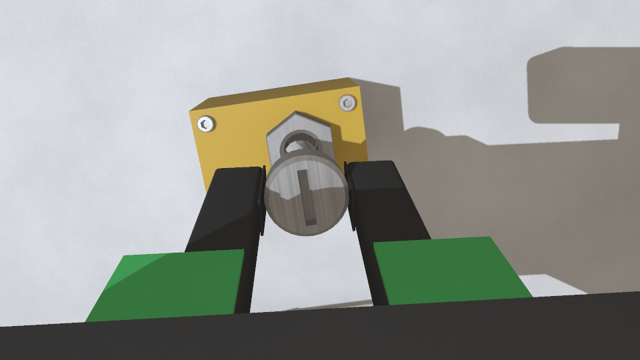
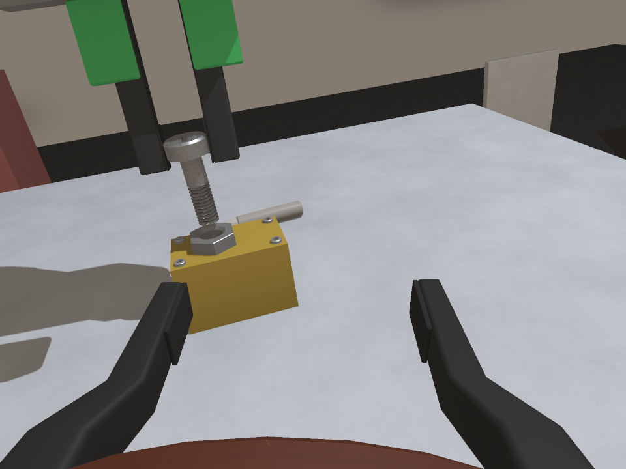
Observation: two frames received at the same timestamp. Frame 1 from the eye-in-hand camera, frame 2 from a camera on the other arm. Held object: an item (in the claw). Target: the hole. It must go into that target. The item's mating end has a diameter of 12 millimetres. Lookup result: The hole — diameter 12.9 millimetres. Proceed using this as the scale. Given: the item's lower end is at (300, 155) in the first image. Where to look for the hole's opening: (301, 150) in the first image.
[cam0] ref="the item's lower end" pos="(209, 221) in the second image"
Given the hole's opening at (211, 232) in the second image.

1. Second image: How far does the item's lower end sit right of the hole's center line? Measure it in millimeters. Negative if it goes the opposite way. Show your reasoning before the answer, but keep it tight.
Leading end at (209, 221), hole at (211, 232)
Gap along the axis ≈ 6.9 mm
Pushed straight in, it lands at (211, 232)
Its miss has a component of 0.7 px right
Scale that way ≈ 1.78 px/mm
Offset = 0.7 / 1.78 = 0.4 mm
=> 0.4
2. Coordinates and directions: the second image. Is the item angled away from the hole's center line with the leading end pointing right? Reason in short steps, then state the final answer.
Leading end at (209, 221)
30 mm back along its center line: (194, 172)
If it were straight, that would be at (196, 171)
The difference has a component of 1.8 px left
At about 1.91 px/mm, that's 1.8 / 1.91 = 0.9 mm
Its tail end leans asin(0.9 / 30) = 2° that way, so its leading end points right
=> yes
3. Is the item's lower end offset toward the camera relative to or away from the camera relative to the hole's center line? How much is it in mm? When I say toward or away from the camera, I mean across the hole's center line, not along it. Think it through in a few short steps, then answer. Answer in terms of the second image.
The second image: leading end at (209, 221), hole at (211, 232)
The first image: leading end at (300, 155), hole at (301, 150)
Let g be the gap along the axis, d the offset away from the second image's camera, and s the offset to the right in the second image
s ≈ 0.4 mm
In the second image it looks 6.3 mm out along the axis: 0.9 g + 0.43 d = 6.3
In the first image it looks 1.8 mm out along the axis: 0.22 g + 0.96 d + 0.17 s = 1.8
Solving: g = 6.9 mm, d = 0.2 mm
=> away, 0.2 mm
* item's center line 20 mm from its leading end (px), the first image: (302, 170)
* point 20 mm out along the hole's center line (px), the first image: (301, 163)
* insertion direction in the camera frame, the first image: [-0.04, -0.27, 0.96]
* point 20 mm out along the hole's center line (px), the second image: (203, 200)
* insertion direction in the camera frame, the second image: [0.12, 0.87, 0.47]
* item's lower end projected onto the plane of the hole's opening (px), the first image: (300, 151)
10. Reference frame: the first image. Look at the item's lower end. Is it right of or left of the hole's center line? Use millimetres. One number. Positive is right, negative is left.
-0.3
